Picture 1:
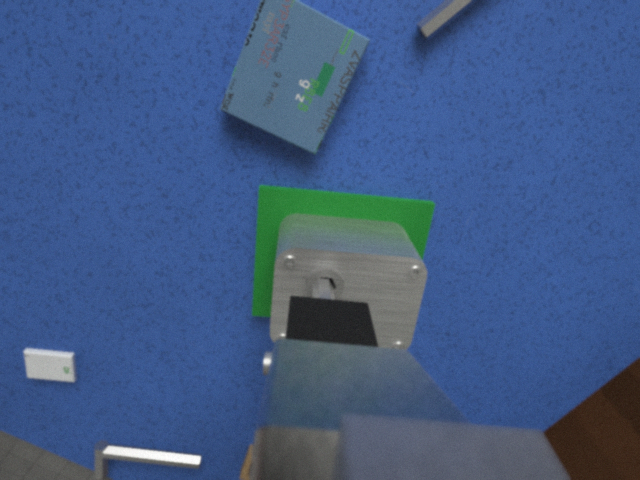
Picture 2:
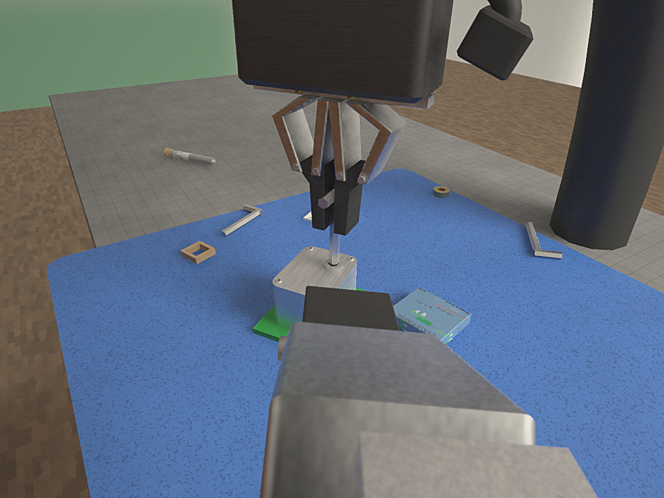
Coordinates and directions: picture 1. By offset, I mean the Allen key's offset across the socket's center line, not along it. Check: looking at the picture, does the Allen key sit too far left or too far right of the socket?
Too far left

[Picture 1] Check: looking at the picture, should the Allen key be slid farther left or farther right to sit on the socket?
Farther right

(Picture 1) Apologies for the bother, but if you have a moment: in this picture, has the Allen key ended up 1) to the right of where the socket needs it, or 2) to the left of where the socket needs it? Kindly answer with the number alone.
2
